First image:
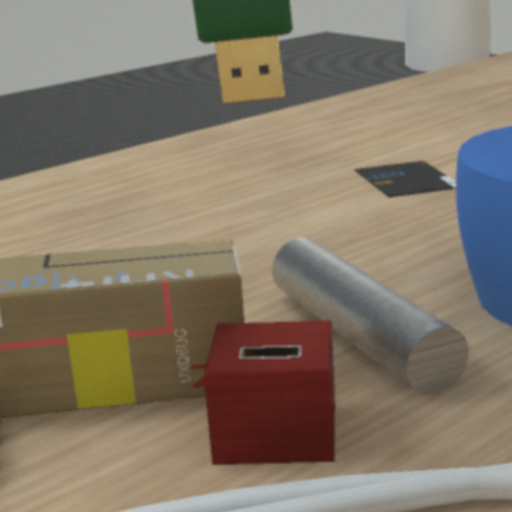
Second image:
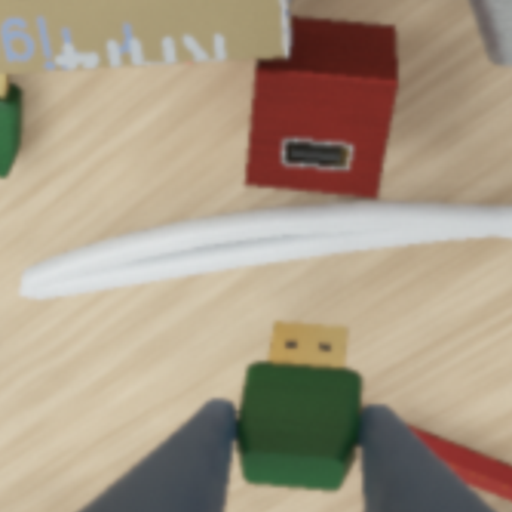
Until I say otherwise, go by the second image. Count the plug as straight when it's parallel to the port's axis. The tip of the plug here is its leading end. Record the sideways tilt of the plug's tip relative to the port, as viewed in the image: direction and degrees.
Right, 3.6°
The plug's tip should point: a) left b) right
a
